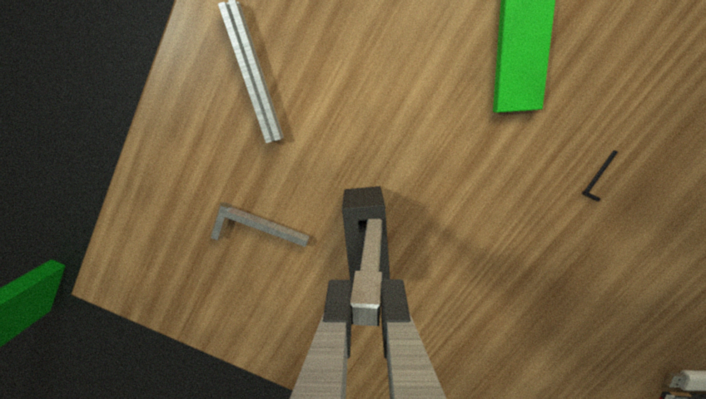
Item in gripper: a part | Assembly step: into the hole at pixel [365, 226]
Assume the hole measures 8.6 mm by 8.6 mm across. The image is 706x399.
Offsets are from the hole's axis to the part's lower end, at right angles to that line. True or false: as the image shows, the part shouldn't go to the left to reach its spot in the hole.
False
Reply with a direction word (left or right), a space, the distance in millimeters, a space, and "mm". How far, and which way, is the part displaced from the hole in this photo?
right 5.6 mm
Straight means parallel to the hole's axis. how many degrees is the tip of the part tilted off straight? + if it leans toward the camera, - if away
+7°
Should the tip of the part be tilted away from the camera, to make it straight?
Yes
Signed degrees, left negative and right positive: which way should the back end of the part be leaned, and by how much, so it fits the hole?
+7°
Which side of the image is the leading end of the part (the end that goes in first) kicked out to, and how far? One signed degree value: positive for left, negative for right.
-7°
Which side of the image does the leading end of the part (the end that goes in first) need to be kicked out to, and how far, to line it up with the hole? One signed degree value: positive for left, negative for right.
7°
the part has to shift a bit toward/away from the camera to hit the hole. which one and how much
away, 3.4 mm
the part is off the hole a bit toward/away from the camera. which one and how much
toward, 3.4 mm
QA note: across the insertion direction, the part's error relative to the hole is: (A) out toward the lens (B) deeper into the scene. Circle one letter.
A
